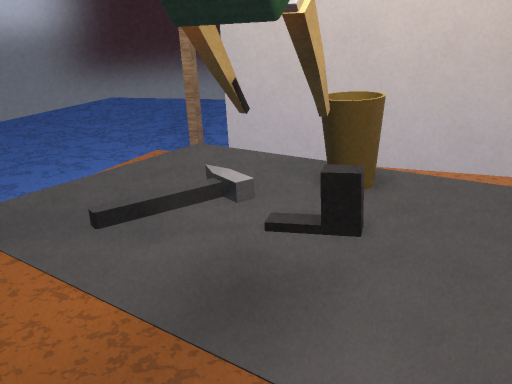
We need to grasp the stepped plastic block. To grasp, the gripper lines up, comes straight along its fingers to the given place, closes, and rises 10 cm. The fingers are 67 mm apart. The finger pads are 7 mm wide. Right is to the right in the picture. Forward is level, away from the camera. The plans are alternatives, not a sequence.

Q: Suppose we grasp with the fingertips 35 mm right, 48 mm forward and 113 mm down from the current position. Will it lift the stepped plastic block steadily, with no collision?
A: No

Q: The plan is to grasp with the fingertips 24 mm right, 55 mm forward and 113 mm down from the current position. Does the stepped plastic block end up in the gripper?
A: No.

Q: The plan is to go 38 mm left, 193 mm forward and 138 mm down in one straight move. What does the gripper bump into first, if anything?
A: The hammer
